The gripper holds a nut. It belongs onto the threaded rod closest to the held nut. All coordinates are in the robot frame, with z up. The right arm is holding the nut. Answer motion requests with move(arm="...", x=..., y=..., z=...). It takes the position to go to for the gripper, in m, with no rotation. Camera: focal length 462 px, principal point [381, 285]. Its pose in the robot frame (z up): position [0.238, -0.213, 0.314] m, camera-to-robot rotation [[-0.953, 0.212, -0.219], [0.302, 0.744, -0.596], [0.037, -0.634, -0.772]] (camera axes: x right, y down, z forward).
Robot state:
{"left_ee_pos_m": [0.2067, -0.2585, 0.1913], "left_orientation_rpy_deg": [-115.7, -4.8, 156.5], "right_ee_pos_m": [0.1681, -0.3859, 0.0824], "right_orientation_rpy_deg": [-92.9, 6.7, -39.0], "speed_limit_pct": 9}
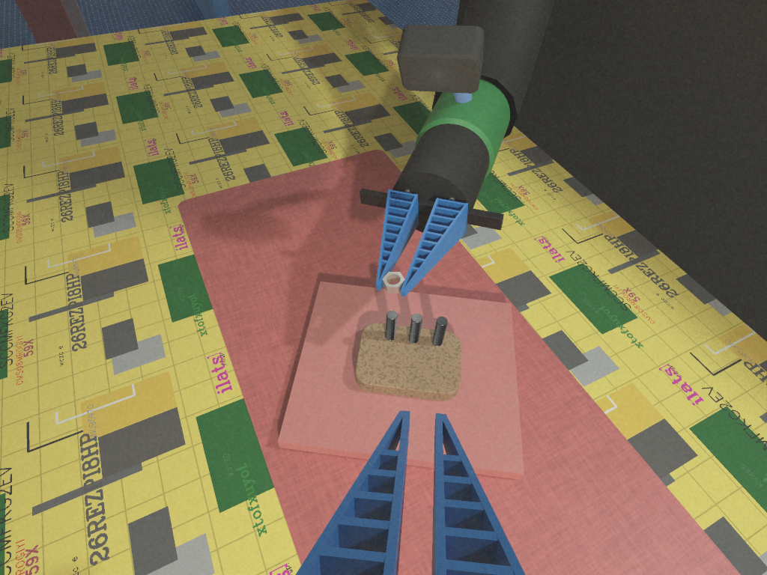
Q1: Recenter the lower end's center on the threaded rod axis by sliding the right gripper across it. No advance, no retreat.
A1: move(arm="right", x=0.1688, y=-0.3833, z=0.0824)
